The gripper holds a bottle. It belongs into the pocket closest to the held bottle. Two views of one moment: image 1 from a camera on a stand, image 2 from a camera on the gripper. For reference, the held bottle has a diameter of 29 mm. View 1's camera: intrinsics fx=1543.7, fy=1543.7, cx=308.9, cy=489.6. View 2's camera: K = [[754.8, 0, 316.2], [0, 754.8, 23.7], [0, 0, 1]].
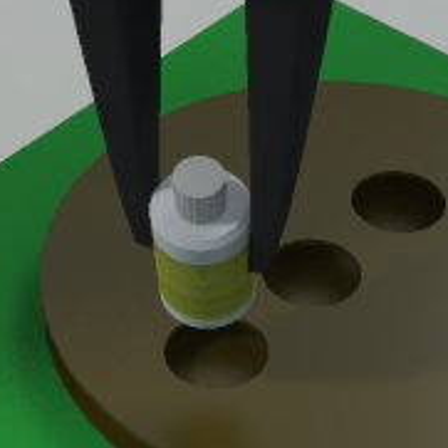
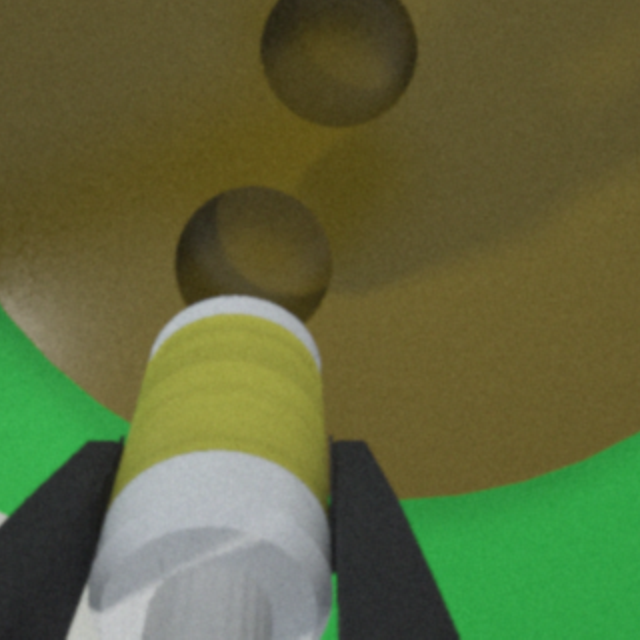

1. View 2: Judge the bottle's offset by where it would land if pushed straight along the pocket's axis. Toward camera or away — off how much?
6.8 mm away from the camera.

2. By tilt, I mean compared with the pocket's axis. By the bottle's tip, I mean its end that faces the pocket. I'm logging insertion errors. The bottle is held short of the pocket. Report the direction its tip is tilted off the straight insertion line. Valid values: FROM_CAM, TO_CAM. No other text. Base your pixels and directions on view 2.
TO_CAM

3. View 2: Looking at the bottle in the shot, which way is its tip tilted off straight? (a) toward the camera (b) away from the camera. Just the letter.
a

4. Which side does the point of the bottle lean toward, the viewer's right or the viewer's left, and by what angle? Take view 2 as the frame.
The viewer's left, 5.0°
